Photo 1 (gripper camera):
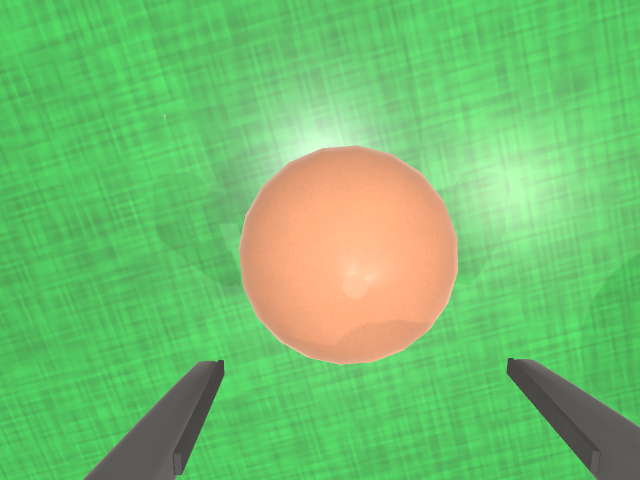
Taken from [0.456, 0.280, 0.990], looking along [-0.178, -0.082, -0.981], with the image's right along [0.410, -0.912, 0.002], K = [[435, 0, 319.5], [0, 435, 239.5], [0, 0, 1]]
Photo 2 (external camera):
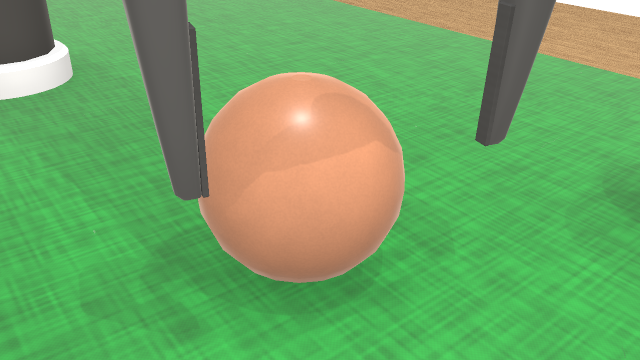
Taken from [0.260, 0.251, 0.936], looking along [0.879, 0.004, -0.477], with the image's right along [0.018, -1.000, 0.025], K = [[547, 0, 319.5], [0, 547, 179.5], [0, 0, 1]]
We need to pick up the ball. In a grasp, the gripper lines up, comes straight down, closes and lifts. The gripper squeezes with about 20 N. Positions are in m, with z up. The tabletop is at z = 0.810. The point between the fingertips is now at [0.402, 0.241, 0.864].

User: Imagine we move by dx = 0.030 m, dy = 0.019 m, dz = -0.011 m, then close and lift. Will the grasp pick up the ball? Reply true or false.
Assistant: true

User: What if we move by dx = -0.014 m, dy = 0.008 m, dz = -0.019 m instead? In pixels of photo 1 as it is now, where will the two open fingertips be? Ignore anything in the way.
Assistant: [200, 365] and [446, 363]

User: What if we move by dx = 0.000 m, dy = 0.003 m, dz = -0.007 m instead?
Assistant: [220, 353] and [489, 352]

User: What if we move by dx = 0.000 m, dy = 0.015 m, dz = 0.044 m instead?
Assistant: [114, 443] and [535, 440]

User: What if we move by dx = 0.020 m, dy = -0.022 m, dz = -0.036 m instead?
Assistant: [316, 301] and [542, 300]
